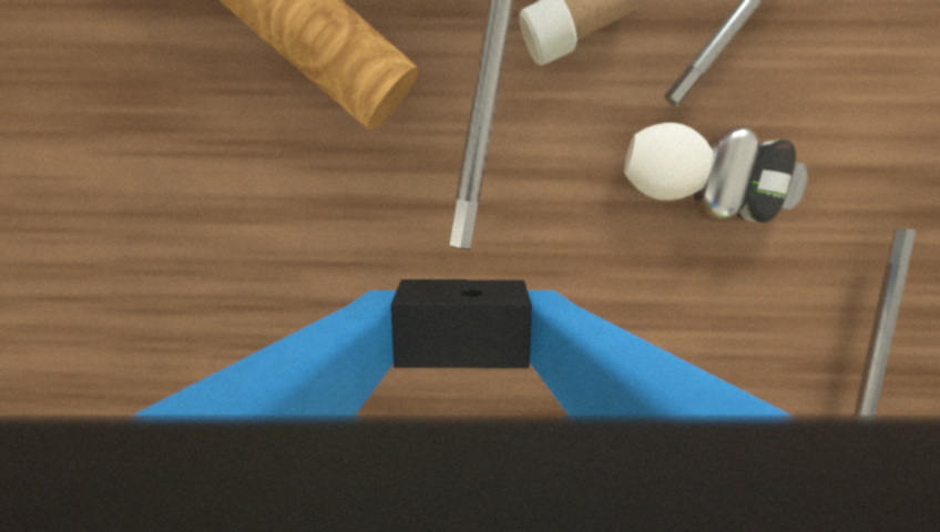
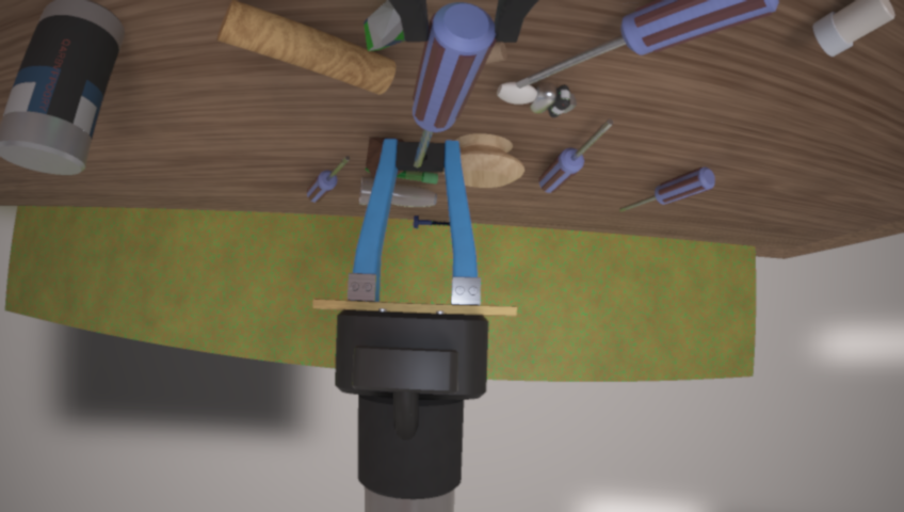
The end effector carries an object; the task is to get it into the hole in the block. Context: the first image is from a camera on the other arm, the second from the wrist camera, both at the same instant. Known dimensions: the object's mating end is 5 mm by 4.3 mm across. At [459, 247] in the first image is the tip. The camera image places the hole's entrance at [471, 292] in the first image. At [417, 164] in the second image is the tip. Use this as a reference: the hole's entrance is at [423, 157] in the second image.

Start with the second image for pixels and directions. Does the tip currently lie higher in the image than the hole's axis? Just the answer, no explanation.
no
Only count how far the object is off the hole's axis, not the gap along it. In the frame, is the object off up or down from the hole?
down
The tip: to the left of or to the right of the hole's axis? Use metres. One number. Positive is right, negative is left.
-0.0031
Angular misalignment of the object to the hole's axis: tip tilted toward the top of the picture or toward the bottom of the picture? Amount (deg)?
down, 6°
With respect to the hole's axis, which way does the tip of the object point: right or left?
left
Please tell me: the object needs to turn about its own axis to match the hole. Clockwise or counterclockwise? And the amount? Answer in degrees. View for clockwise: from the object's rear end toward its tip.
Can't tell exactly from this view: probably between 11° clockwise and 23° counterclockwise. A closer look or another angle would help.
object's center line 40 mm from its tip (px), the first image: [493, 50]
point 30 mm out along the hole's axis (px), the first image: [472, 162]
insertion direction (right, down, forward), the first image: [0.00, 0.96, 0.29]
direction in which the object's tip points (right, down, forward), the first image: [-0.17, 0.97, 0.18]
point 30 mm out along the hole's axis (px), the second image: [420, 146]
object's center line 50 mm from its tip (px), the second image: [427, 134]
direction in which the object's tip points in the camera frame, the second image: [-0.17, 0.11, 0.98]
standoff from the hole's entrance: 0.0131 m
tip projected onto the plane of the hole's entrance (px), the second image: [418, 168]
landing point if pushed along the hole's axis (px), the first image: [459, 304]
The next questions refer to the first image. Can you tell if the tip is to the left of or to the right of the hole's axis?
left
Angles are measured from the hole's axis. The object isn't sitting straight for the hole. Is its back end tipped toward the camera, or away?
Away
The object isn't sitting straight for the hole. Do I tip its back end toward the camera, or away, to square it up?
Toward
